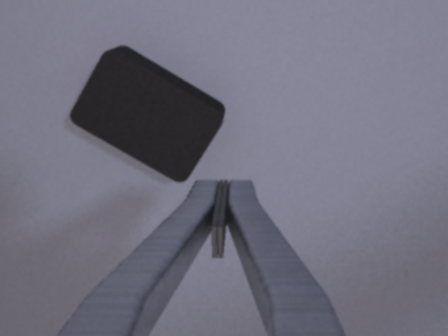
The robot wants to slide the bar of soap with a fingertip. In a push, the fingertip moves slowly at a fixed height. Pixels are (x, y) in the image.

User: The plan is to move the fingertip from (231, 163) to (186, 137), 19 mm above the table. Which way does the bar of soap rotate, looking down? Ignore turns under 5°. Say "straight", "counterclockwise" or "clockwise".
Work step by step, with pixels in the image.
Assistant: In the image, it goes mostly left.
The center of mass is at (151, 113). Projected to the push's height, it's at (148, 116).
The push's line passes through the center of mass.
Pushing left, through the center of mass, slides it with almost no turn.
Answer: straight
